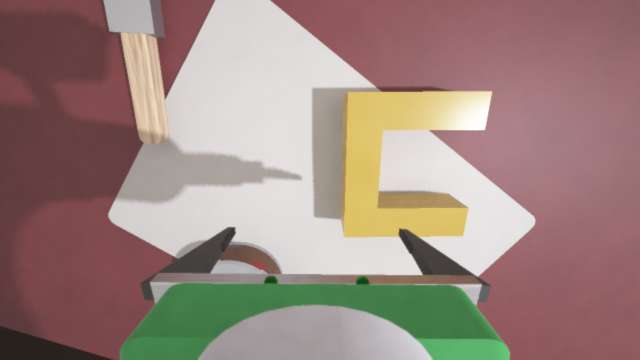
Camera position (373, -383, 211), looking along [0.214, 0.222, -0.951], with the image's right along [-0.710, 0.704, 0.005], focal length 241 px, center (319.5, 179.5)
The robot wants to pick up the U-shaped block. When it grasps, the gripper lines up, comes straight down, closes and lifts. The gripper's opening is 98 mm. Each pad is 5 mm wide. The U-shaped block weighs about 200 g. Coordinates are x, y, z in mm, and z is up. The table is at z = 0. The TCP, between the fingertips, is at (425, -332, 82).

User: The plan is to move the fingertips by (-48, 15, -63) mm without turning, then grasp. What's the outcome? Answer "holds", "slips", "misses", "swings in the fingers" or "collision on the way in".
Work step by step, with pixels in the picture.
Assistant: Open fingertips: (312, 165) and (431, 167)
Their height above the table: 19 mm
Way in: clear.
The fingers overlap it by 13 mm from their tips.
Width at the pads: 26 mm
Once gripped, the pads press on it head-on.
Weight: about 200 g
Center of mass: (393, 166), 30 mm horizontally from the middle of where it's gripped
The pads can hold that.
Answer: holds
